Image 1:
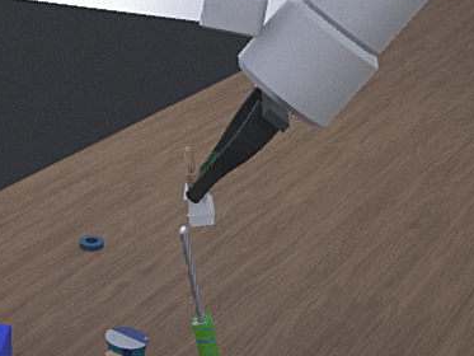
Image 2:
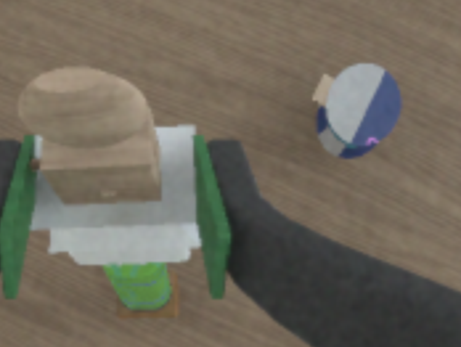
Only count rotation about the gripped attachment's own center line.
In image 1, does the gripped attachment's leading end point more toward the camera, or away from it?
away
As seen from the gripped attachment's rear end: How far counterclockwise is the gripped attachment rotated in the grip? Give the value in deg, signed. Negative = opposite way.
-1
